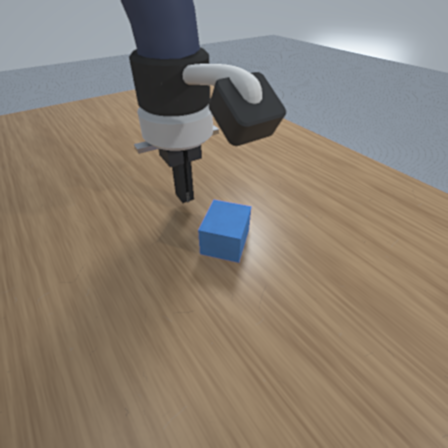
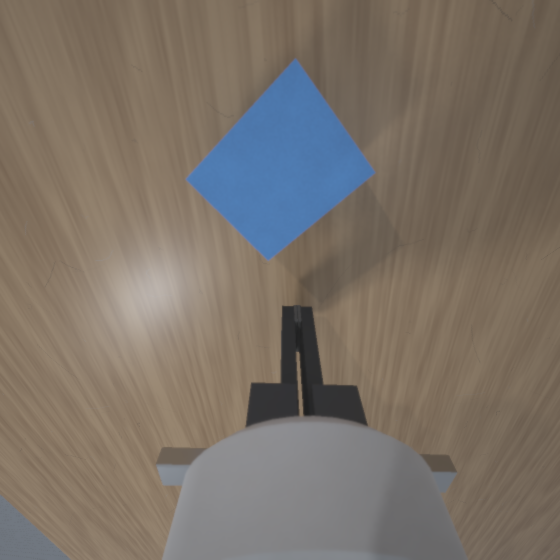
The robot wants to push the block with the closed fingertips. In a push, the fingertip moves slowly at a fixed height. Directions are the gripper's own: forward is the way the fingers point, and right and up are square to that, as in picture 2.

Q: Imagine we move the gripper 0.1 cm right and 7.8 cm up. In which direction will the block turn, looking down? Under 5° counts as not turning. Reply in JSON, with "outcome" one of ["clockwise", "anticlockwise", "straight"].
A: {"outcome": "anticlockwise"}
